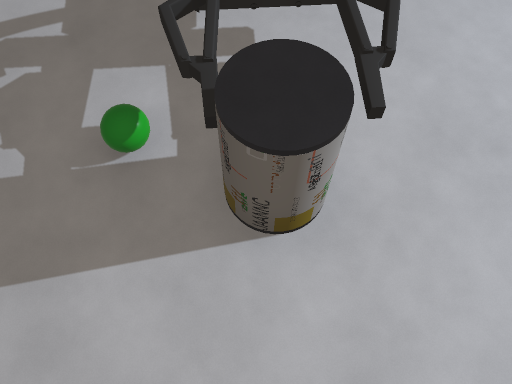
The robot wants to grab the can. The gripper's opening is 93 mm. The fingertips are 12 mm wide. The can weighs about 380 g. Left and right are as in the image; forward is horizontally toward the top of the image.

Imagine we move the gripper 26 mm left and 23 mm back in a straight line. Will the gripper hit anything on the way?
Yes.
